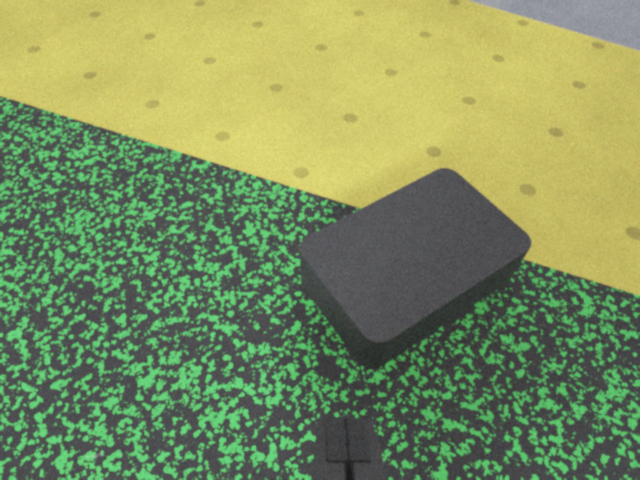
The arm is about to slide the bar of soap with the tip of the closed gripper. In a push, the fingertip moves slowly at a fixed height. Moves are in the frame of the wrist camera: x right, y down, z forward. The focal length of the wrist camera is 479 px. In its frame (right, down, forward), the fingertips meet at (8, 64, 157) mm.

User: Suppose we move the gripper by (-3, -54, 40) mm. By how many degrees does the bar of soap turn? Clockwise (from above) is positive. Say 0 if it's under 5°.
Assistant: 25
